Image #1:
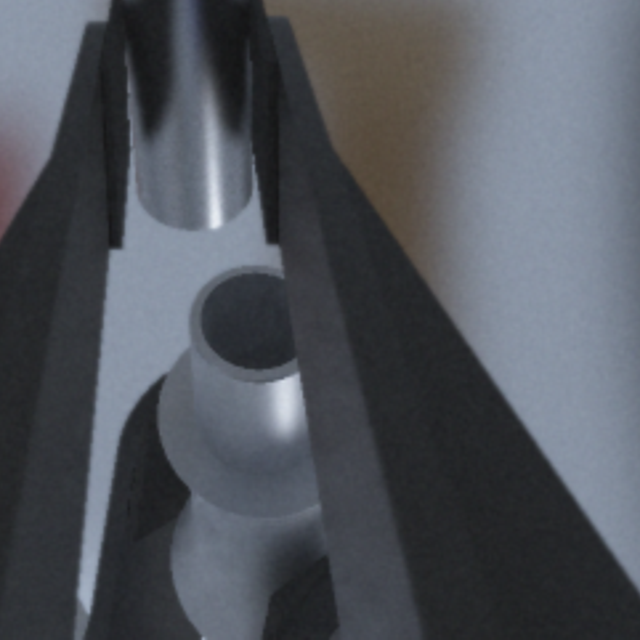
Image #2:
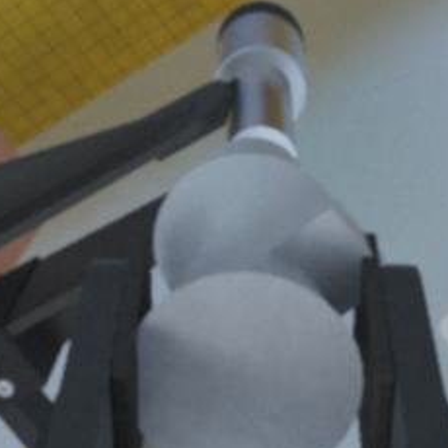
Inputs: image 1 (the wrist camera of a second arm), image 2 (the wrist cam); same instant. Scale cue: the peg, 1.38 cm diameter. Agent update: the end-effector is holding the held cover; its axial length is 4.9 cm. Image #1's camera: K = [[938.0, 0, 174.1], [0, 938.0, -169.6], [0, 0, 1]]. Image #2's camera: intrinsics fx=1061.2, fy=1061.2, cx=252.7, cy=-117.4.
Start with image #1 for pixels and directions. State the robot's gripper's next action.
Move the held cover 7.1 mm to the left and 3.5 mm toward the viewer. Then slide it straight on.
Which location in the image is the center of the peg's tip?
(194, 185)
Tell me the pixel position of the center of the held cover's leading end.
(256, 318)
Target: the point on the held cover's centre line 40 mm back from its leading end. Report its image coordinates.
(263, 514)
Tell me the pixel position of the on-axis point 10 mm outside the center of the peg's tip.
(197, 248)
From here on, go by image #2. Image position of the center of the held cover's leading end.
(251, 187)
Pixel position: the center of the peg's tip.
(260, 160)
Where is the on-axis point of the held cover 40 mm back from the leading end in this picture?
(245, 334)
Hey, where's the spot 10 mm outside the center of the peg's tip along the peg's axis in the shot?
(260, 185)
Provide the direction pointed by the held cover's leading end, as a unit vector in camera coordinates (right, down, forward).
[0.02, -0.19, 0.98]
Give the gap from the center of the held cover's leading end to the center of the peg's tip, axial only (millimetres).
26.1 mm
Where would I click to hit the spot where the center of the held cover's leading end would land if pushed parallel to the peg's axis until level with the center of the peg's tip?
(252, 121)
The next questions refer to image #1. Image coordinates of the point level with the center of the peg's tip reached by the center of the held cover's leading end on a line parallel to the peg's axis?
(253, 163)
